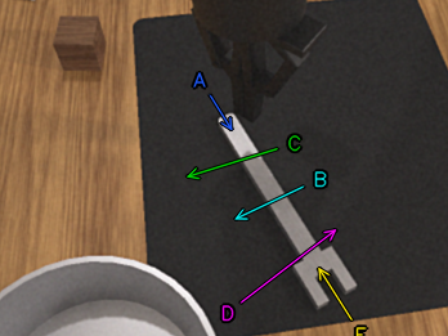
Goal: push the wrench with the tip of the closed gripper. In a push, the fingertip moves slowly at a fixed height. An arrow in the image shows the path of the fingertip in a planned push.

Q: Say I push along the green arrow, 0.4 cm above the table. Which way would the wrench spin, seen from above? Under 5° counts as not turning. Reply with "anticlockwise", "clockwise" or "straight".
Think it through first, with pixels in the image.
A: The push goes from (277, 148) to (188, 176).
In the image, it goes mostly left.
The center of mass is at (281, 208).
The push's line passes above the center of mass.
Pushing left, above the center of mass, turns it counterclockwise.
Answer: anticlockwise
